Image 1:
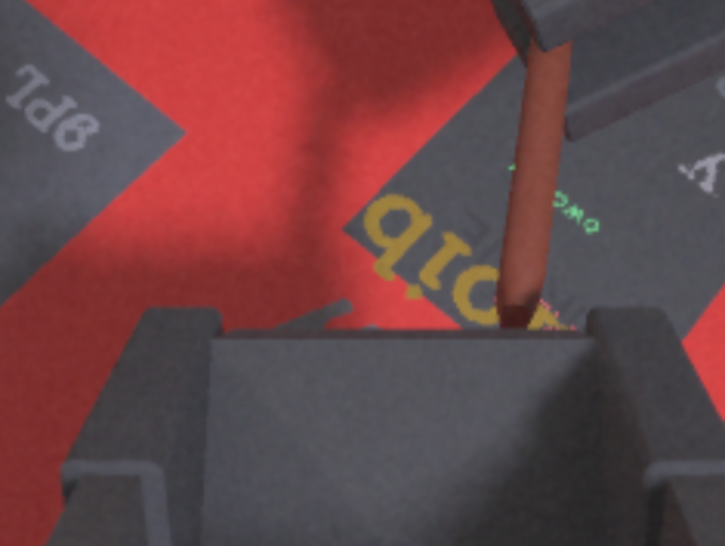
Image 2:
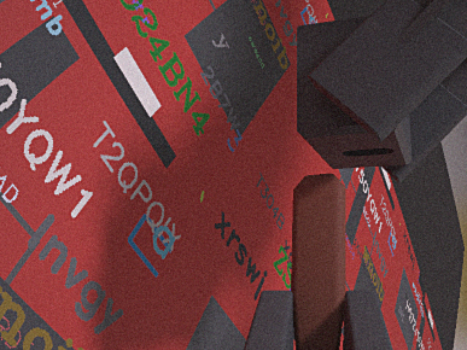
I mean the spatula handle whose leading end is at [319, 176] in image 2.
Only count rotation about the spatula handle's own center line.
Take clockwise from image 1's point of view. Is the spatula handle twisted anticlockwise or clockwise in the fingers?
clockwise
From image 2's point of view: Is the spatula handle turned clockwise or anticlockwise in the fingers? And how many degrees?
anticlockwise, 15°
